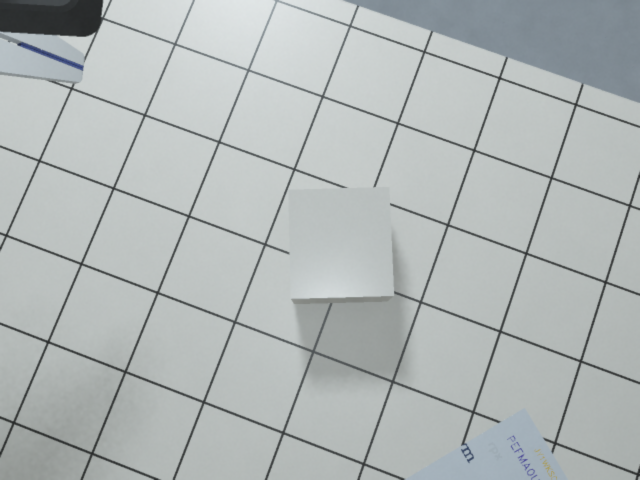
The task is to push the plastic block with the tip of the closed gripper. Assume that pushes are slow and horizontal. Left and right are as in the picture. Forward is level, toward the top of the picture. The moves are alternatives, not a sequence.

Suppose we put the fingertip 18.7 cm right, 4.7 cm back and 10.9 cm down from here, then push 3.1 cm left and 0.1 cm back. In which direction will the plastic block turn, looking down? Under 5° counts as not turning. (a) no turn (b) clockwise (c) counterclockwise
c

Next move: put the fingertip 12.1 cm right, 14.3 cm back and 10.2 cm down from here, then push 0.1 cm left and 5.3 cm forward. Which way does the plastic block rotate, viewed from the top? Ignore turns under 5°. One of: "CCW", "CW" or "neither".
CW

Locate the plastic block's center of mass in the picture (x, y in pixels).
(339, 247)

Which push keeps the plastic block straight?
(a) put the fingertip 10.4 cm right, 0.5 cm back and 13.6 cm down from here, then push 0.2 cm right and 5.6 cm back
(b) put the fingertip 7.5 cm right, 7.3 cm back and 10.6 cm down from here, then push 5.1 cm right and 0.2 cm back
(b)
